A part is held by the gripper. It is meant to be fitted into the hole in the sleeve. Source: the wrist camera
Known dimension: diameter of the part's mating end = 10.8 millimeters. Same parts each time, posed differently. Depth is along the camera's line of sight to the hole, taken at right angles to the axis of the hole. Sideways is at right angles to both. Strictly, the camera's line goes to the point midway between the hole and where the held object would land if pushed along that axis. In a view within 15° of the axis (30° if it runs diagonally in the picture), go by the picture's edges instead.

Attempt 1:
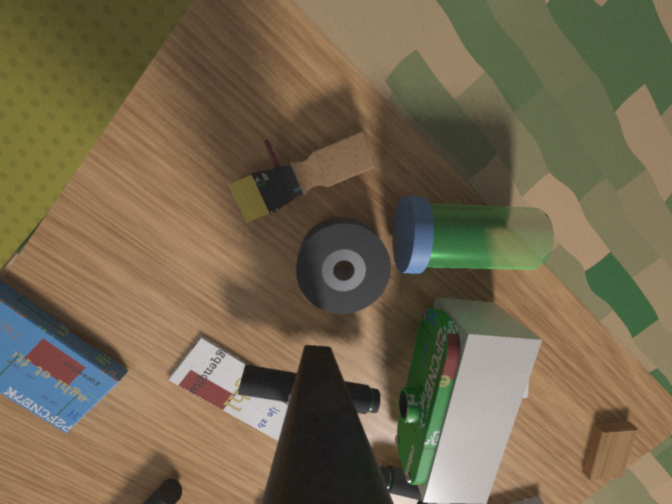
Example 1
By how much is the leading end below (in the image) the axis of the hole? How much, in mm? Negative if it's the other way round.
-0.8
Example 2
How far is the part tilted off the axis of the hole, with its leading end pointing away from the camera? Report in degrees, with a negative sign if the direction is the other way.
+5
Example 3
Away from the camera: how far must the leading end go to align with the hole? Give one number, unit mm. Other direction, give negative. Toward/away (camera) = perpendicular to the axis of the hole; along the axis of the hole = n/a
-1.4

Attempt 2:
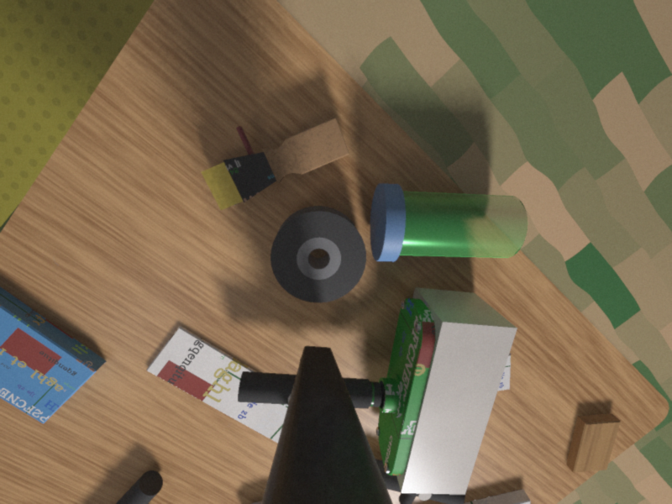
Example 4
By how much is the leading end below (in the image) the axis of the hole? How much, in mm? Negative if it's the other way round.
0.0
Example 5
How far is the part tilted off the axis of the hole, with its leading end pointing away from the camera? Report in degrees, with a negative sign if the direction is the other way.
0
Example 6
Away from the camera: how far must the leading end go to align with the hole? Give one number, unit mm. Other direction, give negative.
0.0

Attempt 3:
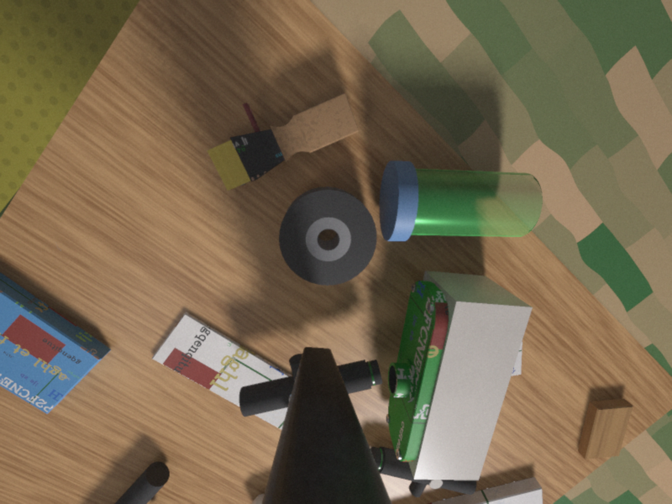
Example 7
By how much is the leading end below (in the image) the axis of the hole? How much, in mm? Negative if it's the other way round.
-3.1
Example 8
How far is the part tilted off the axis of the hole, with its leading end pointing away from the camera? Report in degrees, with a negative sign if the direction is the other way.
-12
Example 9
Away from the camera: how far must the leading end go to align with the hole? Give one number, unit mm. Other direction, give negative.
+1.6

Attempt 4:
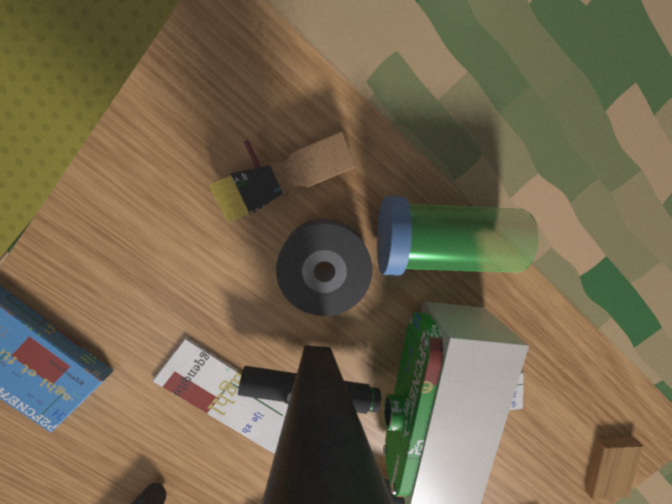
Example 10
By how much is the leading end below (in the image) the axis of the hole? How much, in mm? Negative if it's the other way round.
-4.3
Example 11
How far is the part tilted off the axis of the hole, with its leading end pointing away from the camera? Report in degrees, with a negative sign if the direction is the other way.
+2
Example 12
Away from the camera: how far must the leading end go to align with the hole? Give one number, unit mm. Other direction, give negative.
-1.6
